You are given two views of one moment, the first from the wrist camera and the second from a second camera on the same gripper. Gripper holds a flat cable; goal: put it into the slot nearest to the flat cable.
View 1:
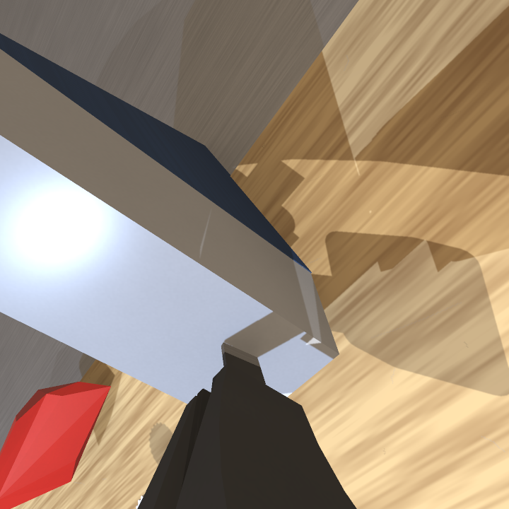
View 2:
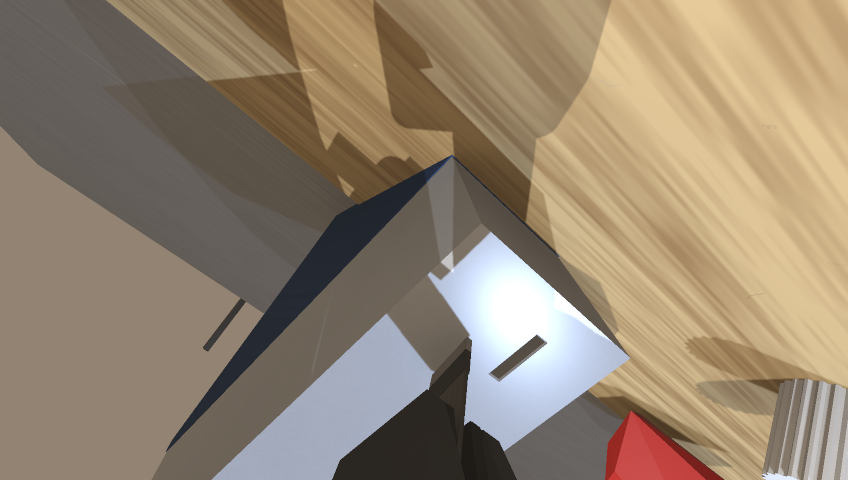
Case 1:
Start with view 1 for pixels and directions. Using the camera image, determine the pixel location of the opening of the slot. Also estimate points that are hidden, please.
(239, 383)

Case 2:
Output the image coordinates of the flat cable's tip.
(239, 351)

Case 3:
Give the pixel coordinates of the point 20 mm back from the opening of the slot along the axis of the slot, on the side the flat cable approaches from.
(237, 463)

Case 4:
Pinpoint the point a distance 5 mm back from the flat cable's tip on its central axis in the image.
(242, 364)

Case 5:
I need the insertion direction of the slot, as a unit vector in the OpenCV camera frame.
[0.00, -0.46, 0.89]

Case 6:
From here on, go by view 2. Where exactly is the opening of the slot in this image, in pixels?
(517, 358)

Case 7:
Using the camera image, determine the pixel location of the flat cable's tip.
(451, 357)

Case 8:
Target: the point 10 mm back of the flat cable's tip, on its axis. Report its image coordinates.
(446, 392)

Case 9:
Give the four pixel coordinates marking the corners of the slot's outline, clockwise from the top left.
(490, 373), (536, 336), (545, 343), (499, 380)

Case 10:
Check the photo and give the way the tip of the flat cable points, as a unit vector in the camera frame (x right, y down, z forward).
[0.15, -0.27, 0.95]

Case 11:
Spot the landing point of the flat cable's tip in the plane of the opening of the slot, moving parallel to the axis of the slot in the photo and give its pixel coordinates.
(451, 355)

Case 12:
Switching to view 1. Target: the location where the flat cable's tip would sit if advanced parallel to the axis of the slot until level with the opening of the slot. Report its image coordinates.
(239, 349)

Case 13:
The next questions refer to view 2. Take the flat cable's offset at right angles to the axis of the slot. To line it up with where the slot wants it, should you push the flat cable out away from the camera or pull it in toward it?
Push out

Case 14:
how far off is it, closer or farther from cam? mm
closer, 4.2 mm

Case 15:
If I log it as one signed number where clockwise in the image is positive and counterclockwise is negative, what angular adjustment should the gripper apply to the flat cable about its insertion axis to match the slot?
7°

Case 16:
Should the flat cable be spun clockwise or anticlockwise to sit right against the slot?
clockwise

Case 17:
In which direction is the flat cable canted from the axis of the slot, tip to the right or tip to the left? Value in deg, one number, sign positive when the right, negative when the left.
+8

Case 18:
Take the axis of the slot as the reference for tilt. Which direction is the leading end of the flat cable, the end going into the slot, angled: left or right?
right

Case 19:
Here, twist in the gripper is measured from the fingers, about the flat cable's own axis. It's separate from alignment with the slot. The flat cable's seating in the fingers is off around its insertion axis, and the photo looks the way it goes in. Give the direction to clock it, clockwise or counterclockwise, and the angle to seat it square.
clockwise, 7°

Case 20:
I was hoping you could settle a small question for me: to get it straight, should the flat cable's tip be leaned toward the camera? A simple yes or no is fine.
Yes

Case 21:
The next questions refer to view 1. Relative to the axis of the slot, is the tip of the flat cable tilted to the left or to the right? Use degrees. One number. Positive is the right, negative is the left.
-8
